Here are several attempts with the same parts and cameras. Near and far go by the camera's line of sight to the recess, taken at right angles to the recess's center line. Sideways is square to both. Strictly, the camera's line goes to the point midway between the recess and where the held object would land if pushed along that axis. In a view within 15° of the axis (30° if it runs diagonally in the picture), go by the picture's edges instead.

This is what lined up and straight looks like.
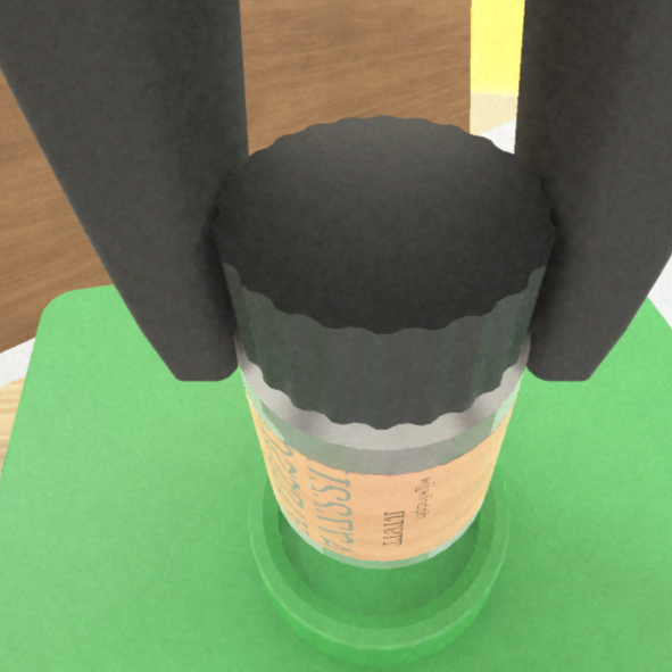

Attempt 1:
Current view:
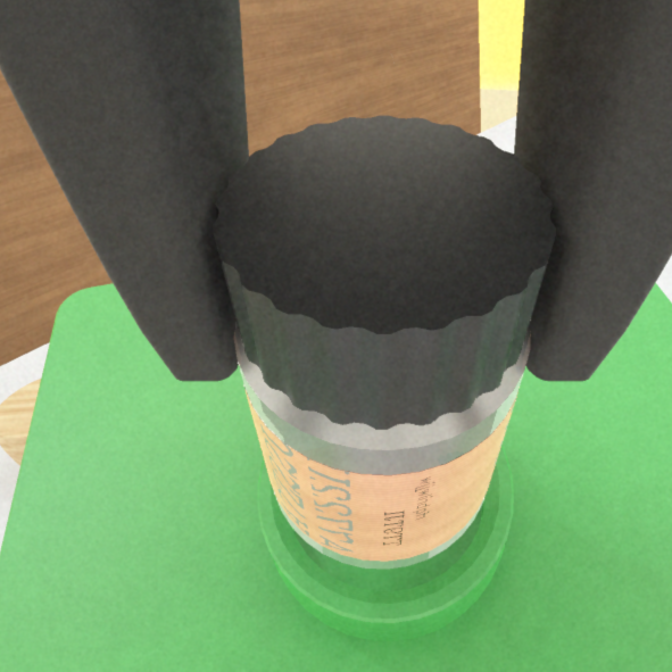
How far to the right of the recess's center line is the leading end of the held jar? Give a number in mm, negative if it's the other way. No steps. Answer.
-1

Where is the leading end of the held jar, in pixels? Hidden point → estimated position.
(379, 459)

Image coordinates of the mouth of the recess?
(384, 476)

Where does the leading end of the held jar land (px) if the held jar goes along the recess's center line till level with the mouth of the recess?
(381, 494)

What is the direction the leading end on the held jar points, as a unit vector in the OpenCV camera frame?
[0.00, 0.72, 0.70]

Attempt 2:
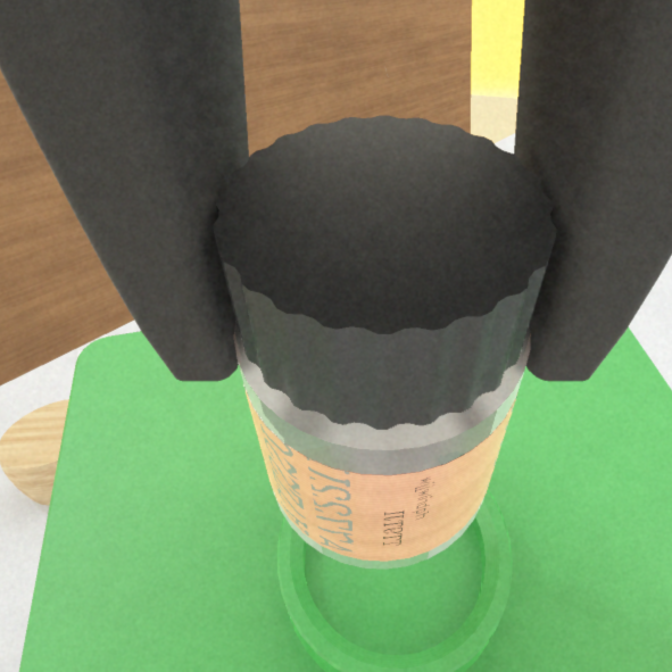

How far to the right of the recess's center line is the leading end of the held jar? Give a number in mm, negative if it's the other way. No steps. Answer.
-3

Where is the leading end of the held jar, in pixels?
(379, 459)

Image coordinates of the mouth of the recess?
(394, 543)

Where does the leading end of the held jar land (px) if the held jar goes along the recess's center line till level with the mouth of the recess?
(377, 534)

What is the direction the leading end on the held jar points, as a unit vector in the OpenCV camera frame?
[0.00, 0.72, 0.70]

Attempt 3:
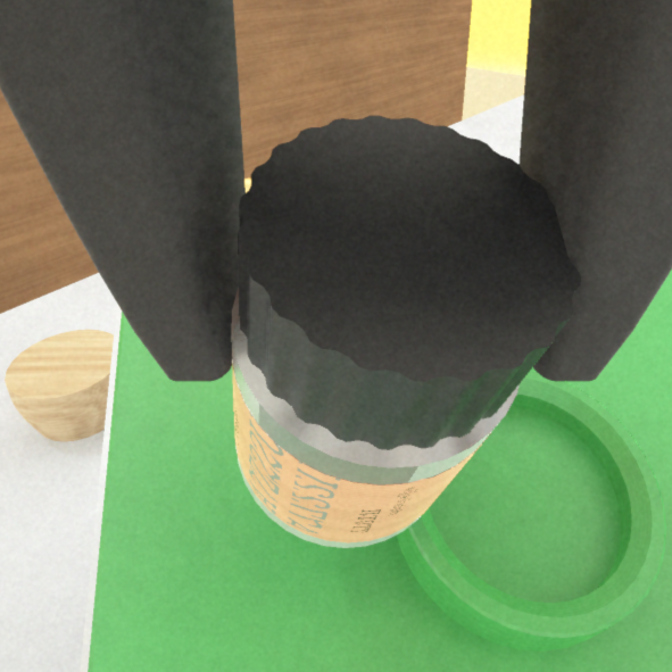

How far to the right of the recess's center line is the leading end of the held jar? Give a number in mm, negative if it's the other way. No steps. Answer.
-26

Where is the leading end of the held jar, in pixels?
(343, 437)

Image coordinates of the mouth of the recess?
(530, 480)

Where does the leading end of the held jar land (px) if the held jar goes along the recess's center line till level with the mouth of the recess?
(341, 455)

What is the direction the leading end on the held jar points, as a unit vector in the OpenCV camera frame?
[-0.17, 0.62, 0.77]

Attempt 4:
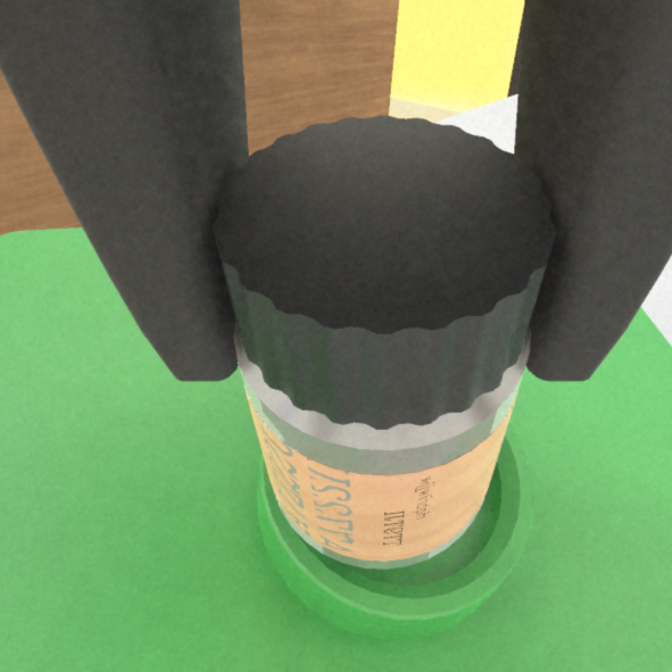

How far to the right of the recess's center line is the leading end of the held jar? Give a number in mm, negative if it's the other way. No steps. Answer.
-3

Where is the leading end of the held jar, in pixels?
(379, 459)

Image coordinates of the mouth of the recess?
(400, 461)

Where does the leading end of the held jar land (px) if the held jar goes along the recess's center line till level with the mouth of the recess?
(376, 467)

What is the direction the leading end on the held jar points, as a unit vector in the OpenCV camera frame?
[0.00, 0.72, 0.70]

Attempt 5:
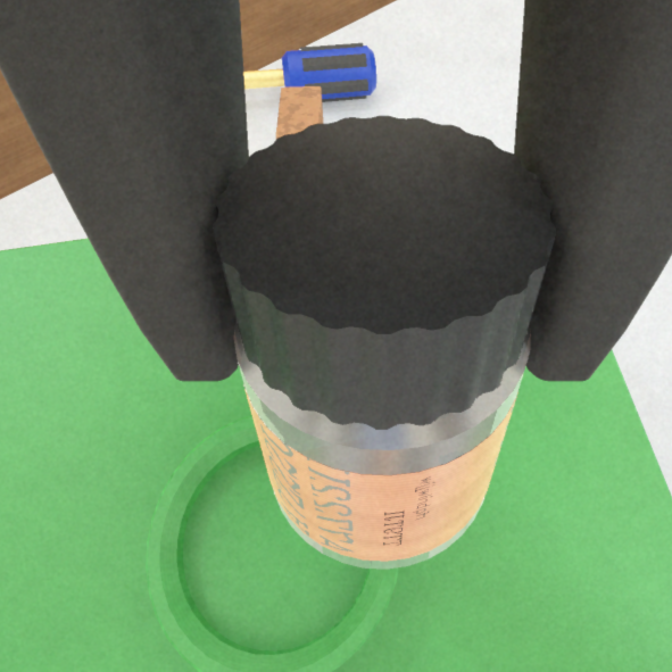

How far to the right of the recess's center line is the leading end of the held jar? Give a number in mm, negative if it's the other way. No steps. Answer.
15

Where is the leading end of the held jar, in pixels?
(379, 459)

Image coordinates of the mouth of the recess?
(275, 537)

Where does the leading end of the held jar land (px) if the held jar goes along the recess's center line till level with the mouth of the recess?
(372, 475)

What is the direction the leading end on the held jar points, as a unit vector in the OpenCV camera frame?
[0.00, 0.72, 0.70]

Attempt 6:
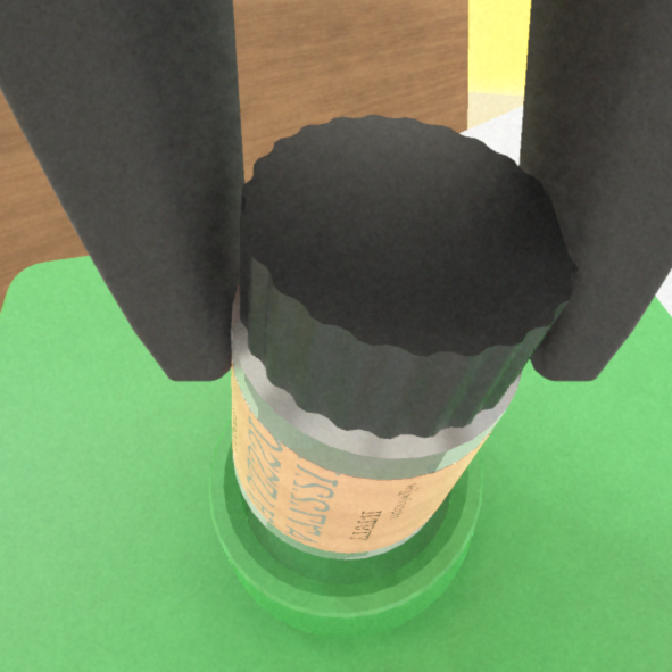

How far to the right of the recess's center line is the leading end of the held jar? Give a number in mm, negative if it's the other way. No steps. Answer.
-1

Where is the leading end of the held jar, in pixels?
(342, 449)

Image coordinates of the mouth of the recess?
(346, 462)

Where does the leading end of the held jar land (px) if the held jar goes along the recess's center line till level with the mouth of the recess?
(343, 465)

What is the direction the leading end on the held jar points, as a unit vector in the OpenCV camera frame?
[-0.17, 0.67, 0.72]

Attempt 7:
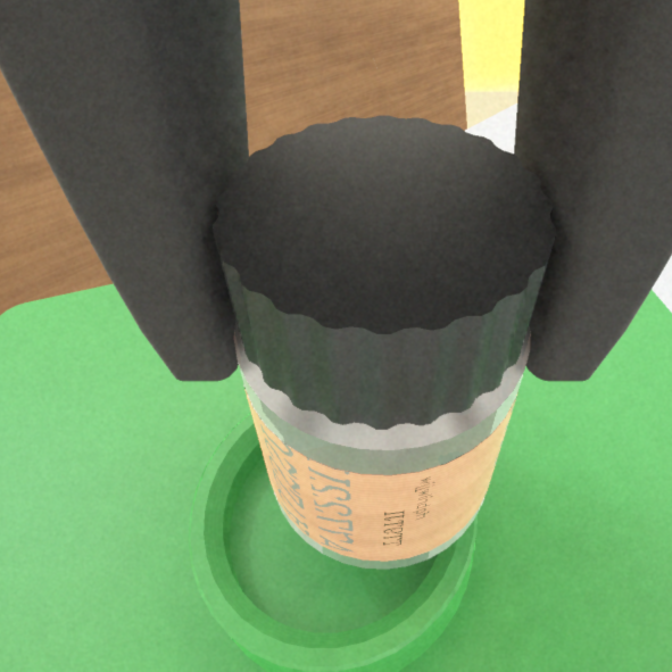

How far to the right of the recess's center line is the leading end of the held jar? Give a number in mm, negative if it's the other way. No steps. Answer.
7

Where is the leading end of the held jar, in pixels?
(379, 459)

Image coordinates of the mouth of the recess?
(332, 498)

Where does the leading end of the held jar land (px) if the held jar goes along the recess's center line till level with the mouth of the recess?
(381, 470)

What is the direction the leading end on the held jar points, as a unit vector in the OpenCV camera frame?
[0.00, 0.72, 0.70]
